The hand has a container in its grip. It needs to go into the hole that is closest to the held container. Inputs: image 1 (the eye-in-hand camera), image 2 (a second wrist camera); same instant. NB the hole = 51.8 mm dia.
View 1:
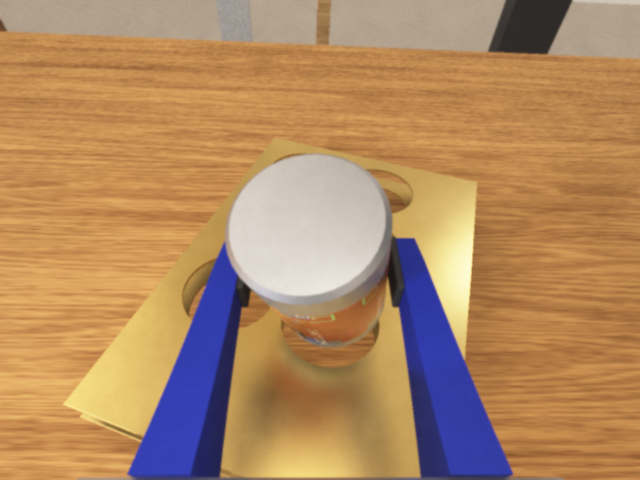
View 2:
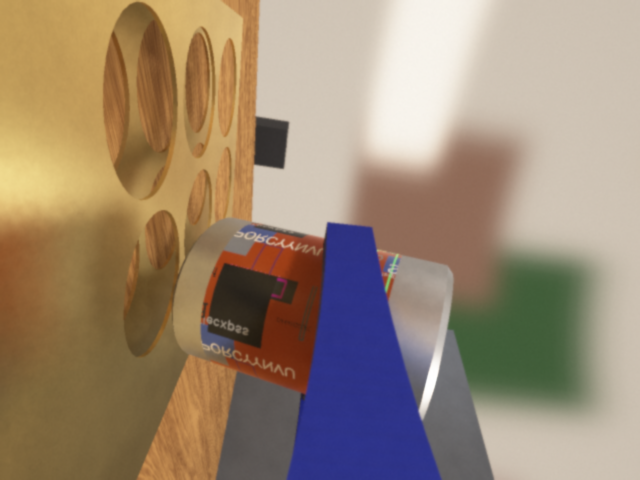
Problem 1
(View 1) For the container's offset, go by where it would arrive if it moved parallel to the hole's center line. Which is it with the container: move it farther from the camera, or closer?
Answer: Move it closer to the camera, 1.8 mm.

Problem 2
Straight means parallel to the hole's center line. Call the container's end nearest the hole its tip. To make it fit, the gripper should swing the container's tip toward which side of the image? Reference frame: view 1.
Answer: Left

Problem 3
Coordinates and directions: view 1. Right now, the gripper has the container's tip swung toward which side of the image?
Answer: Right

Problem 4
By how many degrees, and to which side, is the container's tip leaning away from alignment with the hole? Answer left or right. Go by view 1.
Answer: 8 degrees, right

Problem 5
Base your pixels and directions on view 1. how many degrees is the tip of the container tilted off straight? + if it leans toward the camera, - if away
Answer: -20°
